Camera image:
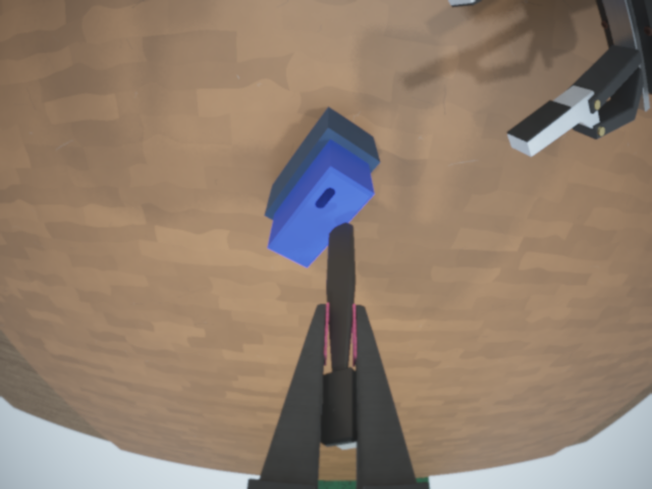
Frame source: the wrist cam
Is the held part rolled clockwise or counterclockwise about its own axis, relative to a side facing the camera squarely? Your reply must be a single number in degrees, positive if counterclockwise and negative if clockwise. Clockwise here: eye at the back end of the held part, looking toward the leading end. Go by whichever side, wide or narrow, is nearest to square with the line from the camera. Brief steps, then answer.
Across its leading end, its midline runs from (333, 229) to (348, 223)
Square to the camera, that would run from (332, 226) to (349, 226)
So it's rolled about 29° counterclockwise
=> 29
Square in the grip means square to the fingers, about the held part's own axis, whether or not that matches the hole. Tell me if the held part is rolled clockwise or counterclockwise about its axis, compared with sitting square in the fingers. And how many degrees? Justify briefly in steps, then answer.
Across its leading end, its midline runs from (333, 229) to (348, 223)
Square in the fingers, that would run from (332, 226) to (349, 226)
So it's rolled about 32° counterclockwise
=> Counterclockwise, 32°
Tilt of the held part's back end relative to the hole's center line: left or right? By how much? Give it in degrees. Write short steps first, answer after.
Leading end at (341, 226)
50 mm back along its center line: (340, 303)
If it were straight, that would be at (343, 304)
The difference has a component of 3.1 px left
At about 2.57 px/mm, that's 3.1 / 2.57 = 1.2 mm
Its back end leans asin(1.2 / 50) = 1° that way, so its leading end points right
=> Left, 1°
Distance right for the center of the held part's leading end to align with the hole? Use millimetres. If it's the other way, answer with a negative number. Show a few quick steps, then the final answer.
Leading end at (341, 226), hole at (325, 198)
Gap along the axis ≈ 17.4 mm
Pushed straight in, it lands at (340, 206)
Its miss has a component of 15.1 px right
Scale that way ≈ 1.89 px/mm
Offset = 15.1 / 1.89 = 8.0 mm
=> -8.0
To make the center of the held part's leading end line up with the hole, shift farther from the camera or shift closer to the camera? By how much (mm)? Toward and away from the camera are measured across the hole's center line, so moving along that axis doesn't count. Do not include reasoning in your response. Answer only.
Closer, 5.5 mm
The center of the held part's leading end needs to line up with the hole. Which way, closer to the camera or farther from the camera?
Closer
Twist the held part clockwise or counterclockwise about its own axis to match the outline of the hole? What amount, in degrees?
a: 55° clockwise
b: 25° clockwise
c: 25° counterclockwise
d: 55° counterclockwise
c
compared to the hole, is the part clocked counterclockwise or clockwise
clockwise
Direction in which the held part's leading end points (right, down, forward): [0.03, -0.64, 0.77]
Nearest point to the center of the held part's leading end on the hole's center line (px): (324, 217)
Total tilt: 1°
